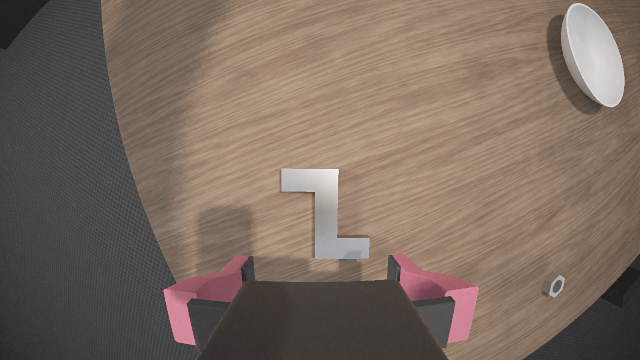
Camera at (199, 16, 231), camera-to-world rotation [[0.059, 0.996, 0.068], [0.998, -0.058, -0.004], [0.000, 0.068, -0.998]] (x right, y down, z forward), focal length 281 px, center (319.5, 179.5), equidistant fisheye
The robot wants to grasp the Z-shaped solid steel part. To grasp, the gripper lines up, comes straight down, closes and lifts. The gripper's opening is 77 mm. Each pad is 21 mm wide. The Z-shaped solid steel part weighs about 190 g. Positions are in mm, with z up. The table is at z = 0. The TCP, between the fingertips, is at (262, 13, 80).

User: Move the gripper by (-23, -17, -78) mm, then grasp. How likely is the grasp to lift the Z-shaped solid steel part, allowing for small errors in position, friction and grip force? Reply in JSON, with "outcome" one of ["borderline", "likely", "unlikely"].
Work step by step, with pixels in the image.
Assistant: Open fingertips: (253, 212) and (345, 211)
Their height above the table: 3 mm
Way in: clear.
The fingers overlap it by 8 mm from their tips.
Width at the pads: 17 mm
Once gripped, the pads press on it head-on.
Weight: about 190 g
Center of mass: (326, 214), 1 mm horizontally from the middle of where it's gripped
The pads can hold that.
Answer: {"outcome": "likely"}

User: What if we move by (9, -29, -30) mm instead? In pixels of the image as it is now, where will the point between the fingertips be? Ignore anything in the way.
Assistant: (280, 270)

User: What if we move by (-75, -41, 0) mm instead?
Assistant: (239, 145)

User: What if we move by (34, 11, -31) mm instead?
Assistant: (339, 298)
